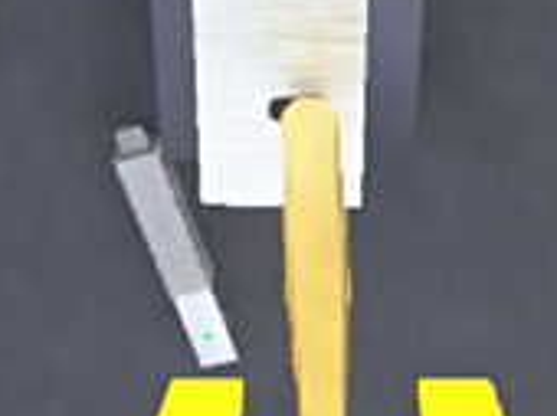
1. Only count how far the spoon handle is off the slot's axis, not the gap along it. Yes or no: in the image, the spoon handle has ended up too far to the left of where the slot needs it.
No
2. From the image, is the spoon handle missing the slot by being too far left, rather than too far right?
No
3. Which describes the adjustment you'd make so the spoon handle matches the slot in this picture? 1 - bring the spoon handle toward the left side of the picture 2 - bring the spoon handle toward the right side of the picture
1
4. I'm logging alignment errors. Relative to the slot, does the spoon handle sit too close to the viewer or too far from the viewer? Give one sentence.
It sits too close to the viewer.
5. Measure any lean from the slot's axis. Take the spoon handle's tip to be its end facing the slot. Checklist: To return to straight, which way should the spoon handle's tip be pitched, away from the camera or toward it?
The tip should be pitched 10° away from the camera.
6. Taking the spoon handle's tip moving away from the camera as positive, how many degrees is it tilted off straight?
-10°
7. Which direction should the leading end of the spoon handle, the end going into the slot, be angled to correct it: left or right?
right
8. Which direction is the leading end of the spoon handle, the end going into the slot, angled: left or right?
left
